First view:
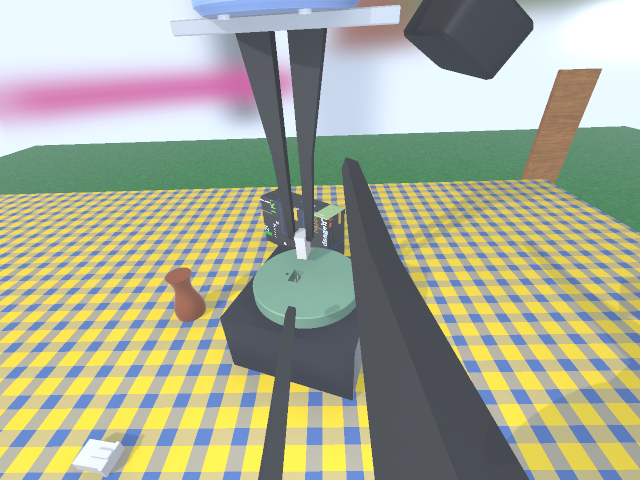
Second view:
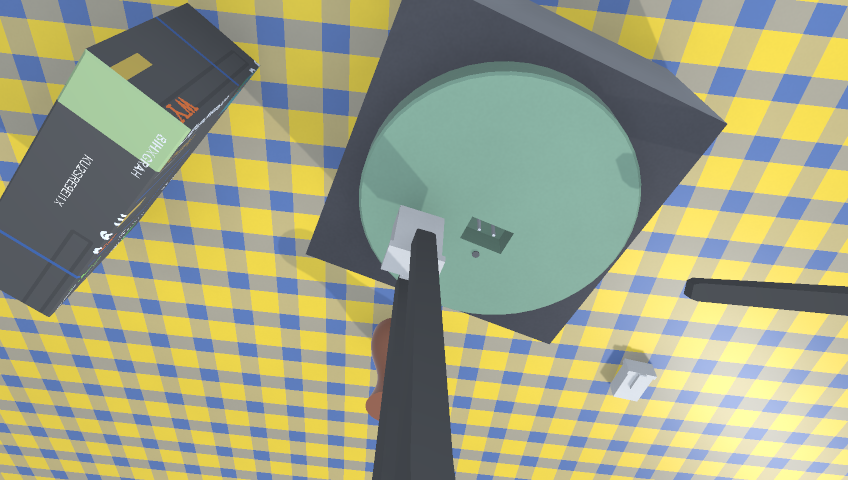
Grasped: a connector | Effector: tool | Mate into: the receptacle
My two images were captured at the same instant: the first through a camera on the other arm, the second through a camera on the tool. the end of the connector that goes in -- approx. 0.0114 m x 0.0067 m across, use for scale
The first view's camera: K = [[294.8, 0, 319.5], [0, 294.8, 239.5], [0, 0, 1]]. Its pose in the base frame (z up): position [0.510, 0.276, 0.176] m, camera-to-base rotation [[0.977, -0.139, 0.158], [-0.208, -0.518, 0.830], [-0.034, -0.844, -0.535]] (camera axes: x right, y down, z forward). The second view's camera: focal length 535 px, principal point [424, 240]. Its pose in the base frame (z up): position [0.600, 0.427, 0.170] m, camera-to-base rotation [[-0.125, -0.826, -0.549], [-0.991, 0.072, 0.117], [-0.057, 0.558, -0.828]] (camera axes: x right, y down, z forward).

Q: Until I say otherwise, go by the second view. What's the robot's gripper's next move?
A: Roll the connector 5° clockwise, as seen from its back end. Move the connector 17.4 mm to the right and 6.5 mm away from the viewer. Then push it straight in.
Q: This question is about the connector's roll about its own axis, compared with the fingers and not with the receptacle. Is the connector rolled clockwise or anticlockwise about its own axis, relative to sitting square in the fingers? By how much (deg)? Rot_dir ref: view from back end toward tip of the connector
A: 0°
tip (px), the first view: [304, 254]
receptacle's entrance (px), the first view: [296, 275]
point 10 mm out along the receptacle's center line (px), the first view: [295, 263]
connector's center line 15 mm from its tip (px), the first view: [302, 236]
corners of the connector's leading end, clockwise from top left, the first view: [302, 249], [311, 250], [306, 259], [297, 259]
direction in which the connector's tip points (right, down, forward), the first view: [0.07, 0.85, 0.53]
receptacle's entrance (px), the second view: [486, 235]
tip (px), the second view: [418, 221]
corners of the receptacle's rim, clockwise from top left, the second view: [472, 216], [514, 233], [500, 254], [459, 238]
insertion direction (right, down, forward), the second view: [0.06, -0.56, 0.83]
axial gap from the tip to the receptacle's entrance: 4.1 mm
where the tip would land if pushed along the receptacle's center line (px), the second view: [419, 213]
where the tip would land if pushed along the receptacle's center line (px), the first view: [304, 259]
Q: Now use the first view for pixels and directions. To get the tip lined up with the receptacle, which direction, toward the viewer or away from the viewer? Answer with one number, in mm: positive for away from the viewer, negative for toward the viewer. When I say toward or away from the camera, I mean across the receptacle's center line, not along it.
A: -17.4
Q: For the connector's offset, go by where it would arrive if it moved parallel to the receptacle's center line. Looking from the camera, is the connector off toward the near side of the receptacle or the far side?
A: Far side
